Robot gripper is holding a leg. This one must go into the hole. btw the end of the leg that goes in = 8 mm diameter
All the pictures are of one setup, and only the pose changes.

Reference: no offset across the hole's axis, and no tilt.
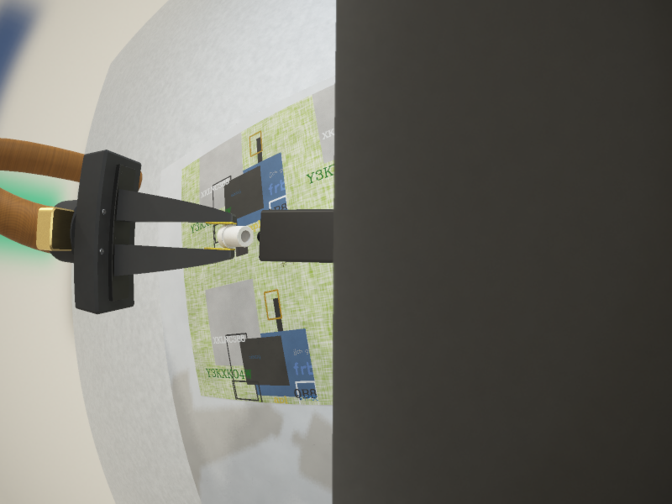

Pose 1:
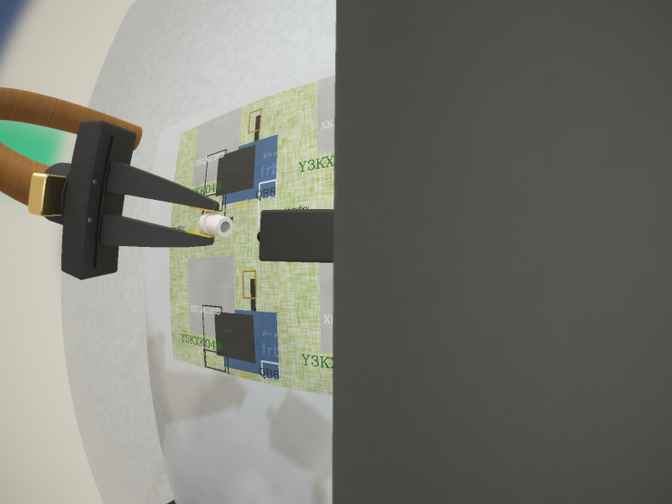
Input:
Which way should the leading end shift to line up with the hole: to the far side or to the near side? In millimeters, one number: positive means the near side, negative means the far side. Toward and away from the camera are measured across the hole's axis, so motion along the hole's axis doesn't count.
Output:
6.8
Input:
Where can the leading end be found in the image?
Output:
x=261, y=236
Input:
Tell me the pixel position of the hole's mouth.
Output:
x=225, y=227
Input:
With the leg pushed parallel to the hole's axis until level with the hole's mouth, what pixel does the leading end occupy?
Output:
x=232, y=228

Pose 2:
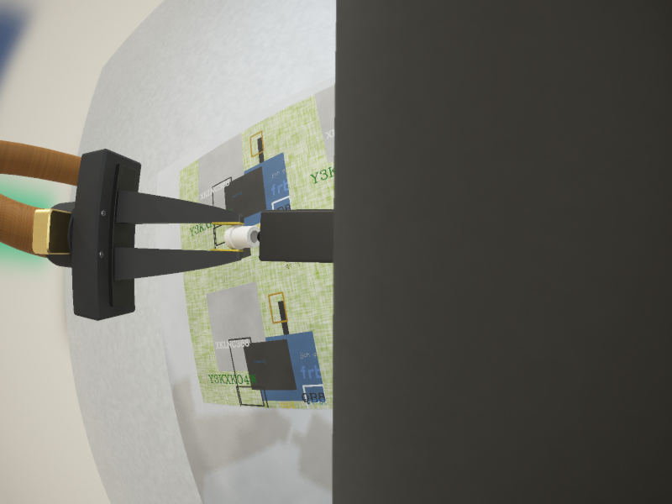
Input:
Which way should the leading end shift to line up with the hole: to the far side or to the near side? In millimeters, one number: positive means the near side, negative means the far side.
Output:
0.0
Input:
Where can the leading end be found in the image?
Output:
x=261, y=236
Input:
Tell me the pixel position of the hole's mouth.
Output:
x=255, y=236
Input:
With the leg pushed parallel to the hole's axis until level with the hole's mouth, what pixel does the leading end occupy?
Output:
x=255, y=236

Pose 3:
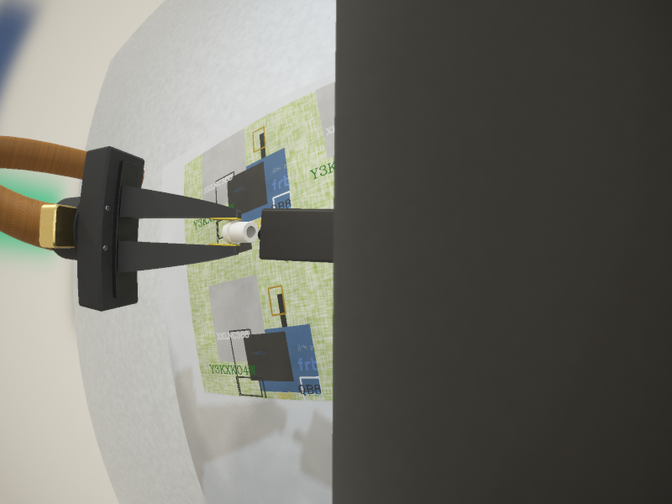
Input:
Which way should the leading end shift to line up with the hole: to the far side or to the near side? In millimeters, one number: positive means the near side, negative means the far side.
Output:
-1.9
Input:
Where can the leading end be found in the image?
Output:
x=261, y=234
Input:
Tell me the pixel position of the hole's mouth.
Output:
x=251, y=232
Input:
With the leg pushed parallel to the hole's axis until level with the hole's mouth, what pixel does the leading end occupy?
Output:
x=249, y=234

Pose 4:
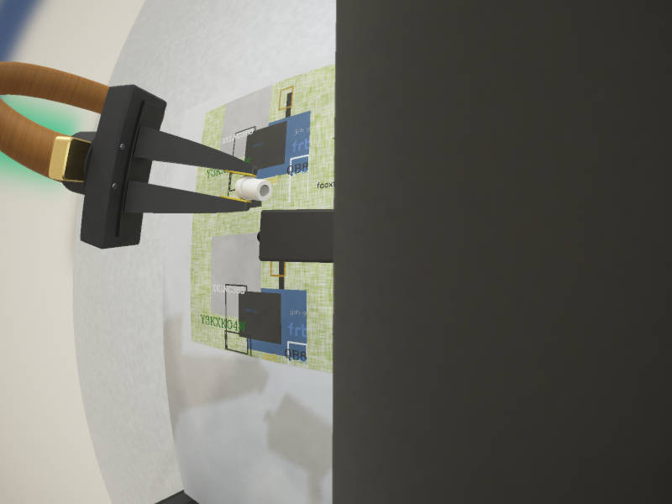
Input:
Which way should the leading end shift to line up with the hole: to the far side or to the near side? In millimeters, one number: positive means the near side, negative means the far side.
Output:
-1.5
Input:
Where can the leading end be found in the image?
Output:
x=261, y=236
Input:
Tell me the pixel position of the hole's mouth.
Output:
x=264, y=190
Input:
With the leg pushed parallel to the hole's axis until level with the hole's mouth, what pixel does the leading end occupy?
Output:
x=252, y=233

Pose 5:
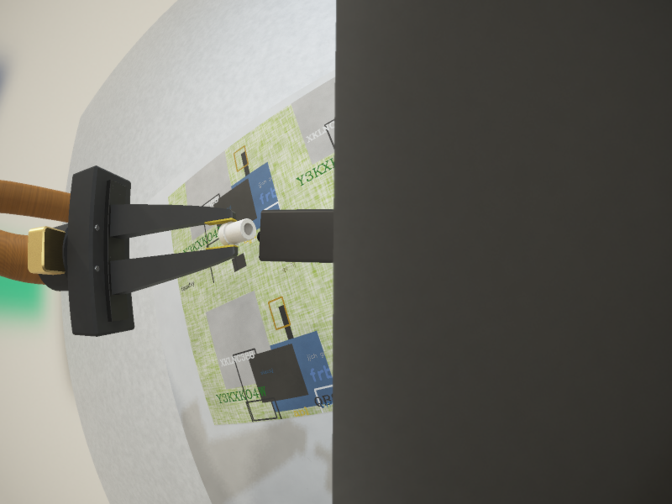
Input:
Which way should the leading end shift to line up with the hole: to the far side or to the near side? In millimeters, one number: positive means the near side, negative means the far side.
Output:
0.0
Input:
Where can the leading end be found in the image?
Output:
x=261, y=236
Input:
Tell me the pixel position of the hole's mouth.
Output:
x=248, y=229
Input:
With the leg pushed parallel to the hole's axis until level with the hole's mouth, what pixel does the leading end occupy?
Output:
x=251, y=239

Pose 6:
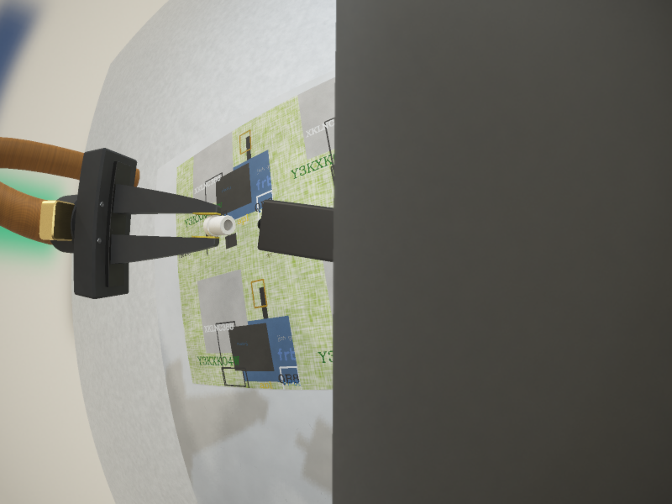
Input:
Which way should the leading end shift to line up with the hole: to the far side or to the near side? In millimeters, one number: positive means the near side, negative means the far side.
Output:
-2.9
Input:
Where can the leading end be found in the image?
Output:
x=261, y=224
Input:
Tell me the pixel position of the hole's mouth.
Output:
x=228, y=225
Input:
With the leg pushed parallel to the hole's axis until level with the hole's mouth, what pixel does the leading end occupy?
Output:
x=225, y=225

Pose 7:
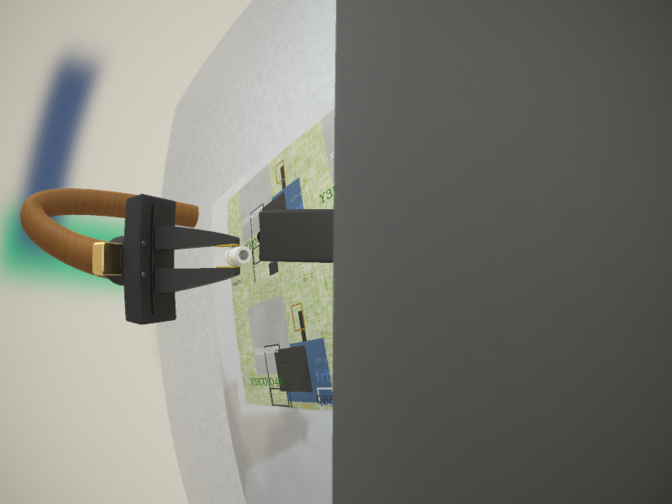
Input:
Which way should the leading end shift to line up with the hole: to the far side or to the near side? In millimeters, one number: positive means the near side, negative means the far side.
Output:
-7.3
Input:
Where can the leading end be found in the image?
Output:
x=261, y=236
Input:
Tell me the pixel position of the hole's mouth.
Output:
x=243, y=255
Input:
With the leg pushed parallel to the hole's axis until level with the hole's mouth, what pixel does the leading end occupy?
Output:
x=233, y=243
